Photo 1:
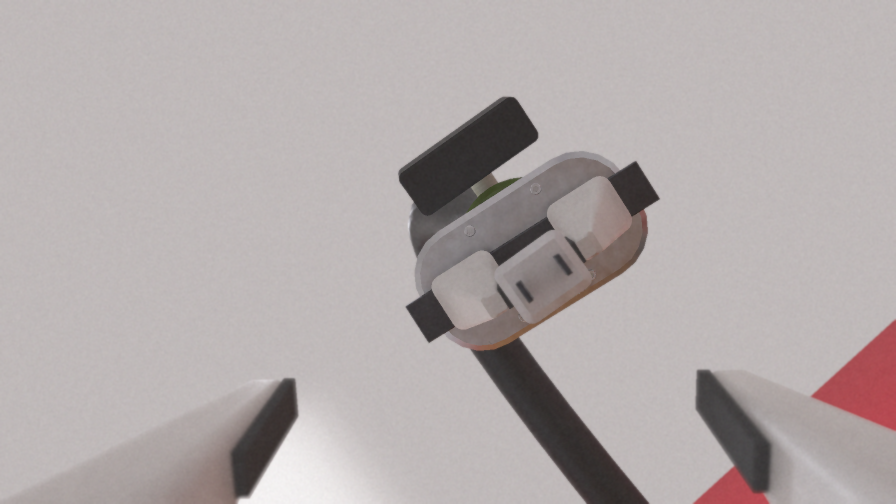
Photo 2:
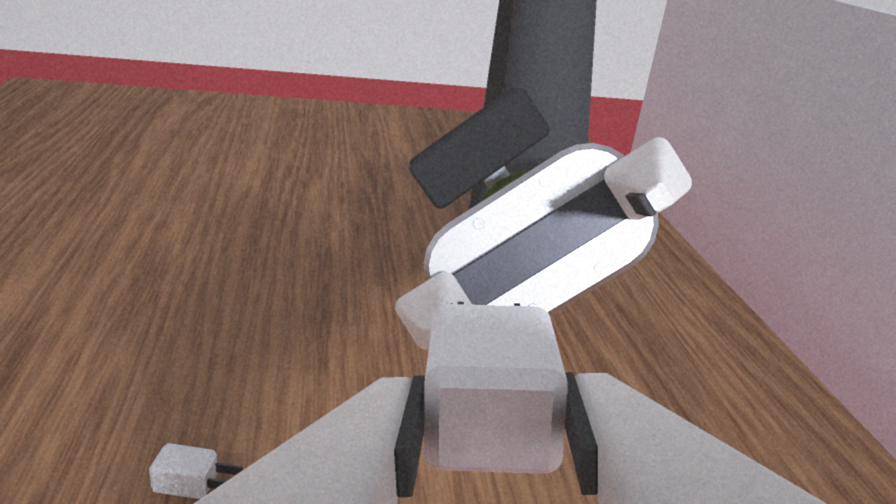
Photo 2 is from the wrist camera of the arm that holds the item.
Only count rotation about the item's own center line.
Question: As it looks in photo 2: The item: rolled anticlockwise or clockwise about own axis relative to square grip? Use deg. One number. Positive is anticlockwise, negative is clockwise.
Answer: -3

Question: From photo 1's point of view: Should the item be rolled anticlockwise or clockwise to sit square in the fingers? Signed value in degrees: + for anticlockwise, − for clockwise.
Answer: -3
